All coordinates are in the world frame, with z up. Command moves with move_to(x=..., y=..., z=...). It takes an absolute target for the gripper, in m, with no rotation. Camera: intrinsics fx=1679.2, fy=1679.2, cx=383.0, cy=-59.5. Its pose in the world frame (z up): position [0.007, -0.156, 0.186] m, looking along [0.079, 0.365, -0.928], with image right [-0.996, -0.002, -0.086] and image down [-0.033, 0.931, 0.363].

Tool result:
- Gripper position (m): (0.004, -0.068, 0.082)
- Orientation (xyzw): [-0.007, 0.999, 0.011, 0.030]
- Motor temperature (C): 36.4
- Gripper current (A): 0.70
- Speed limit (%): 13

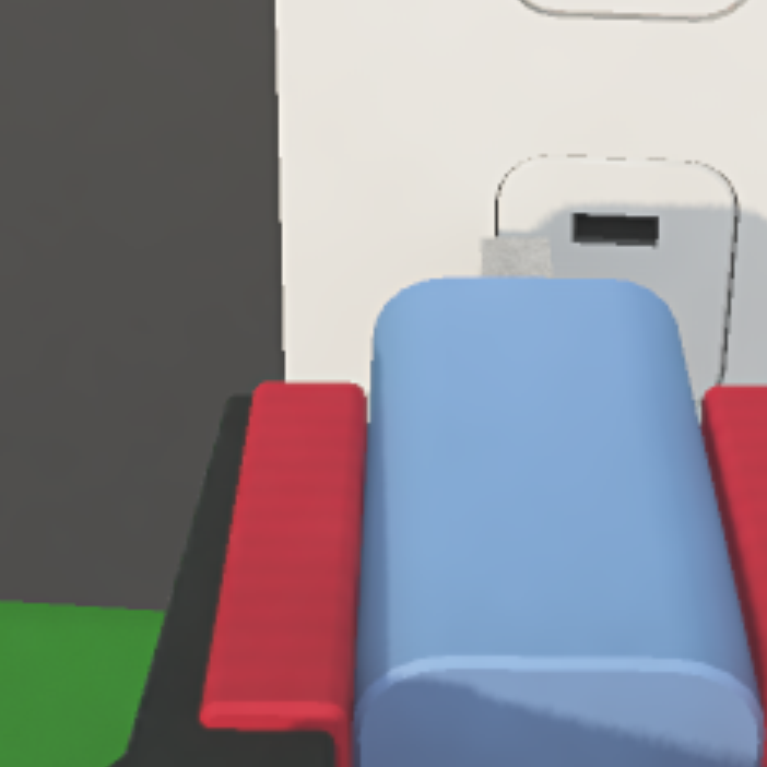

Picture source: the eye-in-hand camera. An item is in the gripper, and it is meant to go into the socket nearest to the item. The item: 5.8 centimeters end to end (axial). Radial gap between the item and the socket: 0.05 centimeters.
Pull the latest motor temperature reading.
36.4 C
